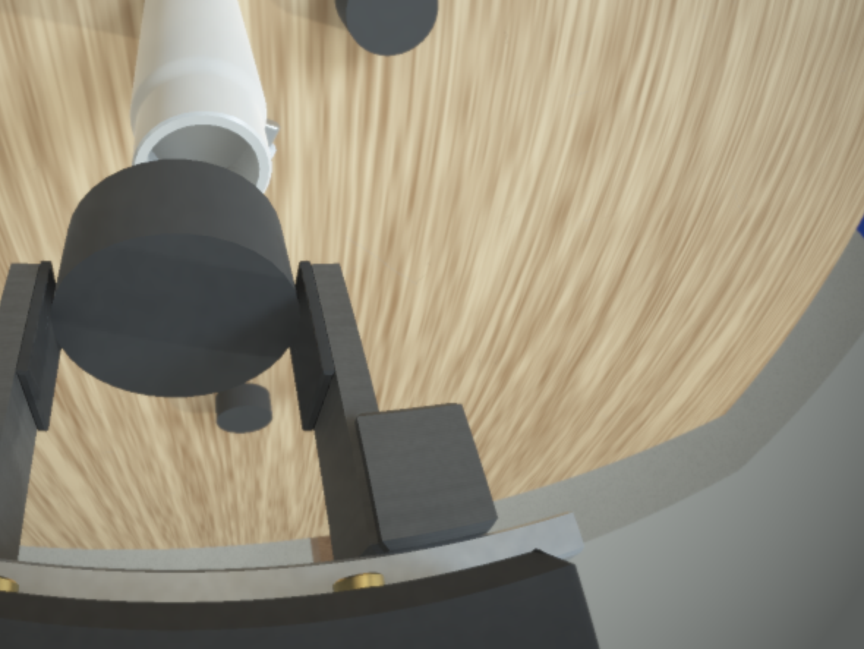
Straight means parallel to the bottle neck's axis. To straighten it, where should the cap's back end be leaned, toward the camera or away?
It should be leaned away from the camera.
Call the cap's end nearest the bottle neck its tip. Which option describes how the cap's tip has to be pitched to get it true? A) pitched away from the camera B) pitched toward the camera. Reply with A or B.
B
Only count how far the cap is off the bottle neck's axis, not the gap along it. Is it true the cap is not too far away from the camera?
Yes
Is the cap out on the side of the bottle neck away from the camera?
No
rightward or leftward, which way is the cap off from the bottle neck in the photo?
leftward
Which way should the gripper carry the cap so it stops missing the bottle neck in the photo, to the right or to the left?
It should carry it to the right.
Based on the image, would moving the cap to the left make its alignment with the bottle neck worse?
Yes
